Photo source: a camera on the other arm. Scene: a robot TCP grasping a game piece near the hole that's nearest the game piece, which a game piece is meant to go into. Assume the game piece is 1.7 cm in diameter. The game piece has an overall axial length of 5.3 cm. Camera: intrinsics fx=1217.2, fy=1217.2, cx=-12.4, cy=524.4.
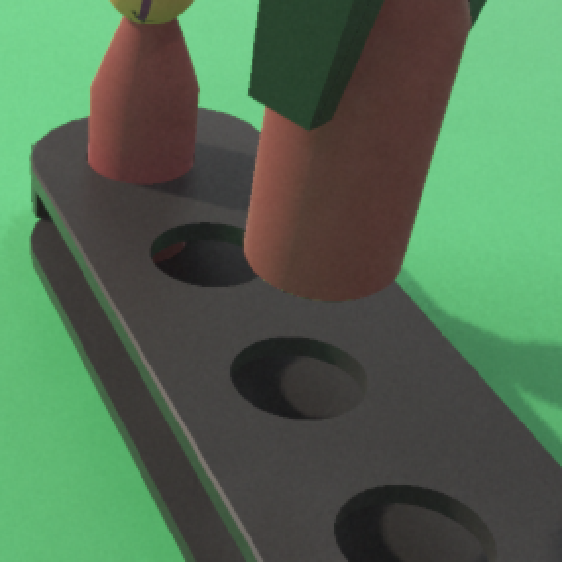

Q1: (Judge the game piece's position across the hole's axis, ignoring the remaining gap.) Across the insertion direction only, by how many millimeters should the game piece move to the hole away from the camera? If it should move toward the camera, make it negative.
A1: +10 mm
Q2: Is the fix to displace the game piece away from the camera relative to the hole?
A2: Yes
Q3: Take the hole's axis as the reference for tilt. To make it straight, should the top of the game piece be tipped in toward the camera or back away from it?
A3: It should be tipped 5 degrees back away from the camera.
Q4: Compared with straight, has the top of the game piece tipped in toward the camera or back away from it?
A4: It has tipped 5 degrees in toward the camera.
